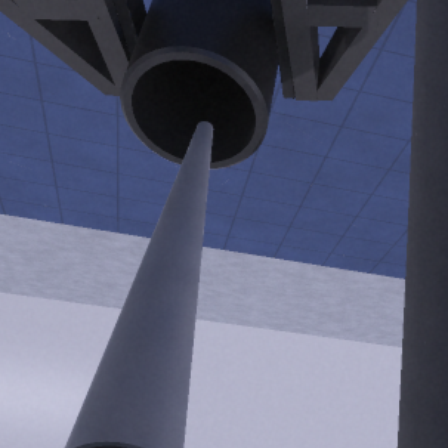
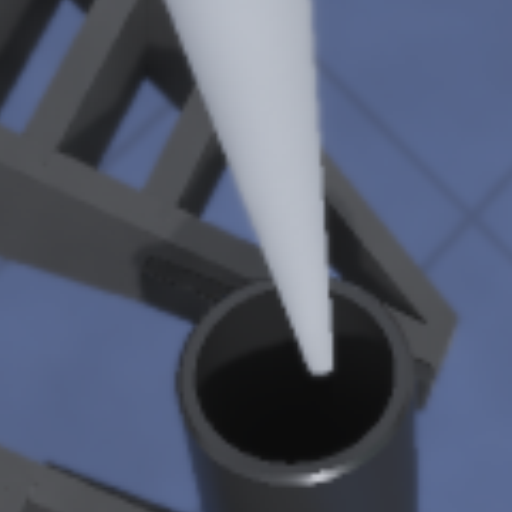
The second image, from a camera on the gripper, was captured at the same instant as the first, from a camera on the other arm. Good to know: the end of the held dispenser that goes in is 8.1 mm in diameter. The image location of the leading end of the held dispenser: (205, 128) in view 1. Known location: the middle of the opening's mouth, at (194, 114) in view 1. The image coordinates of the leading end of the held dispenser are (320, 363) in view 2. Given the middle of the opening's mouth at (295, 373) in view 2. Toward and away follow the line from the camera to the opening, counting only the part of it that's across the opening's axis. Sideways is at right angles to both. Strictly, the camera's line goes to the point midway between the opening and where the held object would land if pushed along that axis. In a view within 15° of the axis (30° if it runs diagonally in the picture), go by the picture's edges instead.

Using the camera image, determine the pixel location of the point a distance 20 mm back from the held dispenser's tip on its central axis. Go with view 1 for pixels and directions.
(174, 252)
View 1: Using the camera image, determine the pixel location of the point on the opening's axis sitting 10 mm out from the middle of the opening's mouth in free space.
(177, 177)
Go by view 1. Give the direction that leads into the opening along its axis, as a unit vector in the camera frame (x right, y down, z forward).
[0.00, -0.78, 0.63]
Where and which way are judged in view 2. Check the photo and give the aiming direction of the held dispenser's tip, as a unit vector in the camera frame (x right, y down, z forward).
[-0.01, 0.54, 0.84]
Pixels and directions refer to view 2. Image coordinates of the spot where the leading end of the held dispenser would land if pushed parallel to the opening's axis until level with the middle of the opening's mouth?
(320, 366)
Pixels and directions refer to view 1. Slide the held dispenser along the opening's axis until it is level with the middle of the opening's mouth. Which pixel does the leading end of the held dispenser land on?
(206, 125)
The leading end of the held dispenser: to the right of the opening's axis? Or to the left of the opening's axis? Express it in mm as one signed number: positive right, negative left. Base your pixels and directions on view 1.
+1.4
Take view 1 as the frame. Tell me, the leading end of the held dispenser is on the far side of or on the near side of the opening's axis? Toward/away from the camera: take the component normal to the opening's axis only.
Far side
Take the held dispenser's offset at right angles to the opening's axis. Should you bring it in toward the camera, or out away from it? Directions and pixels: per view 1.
In toward the camera
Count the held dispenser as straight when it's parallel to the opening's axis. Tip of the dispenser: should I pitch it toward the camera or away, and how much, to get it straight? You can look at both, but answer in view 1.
Toward, 5°
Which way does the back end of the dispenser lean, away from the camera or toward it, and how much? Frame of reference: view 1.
Toward the camera, 5 degrees.
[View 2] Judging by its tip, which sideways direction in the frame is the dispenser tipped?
Right
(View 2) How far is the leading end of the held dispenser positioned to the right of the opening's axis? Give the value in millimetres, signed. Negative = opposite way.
+1.6
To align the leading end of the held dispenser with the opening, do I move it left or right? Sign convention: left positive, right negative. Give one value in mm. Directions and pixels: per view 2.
+1.6
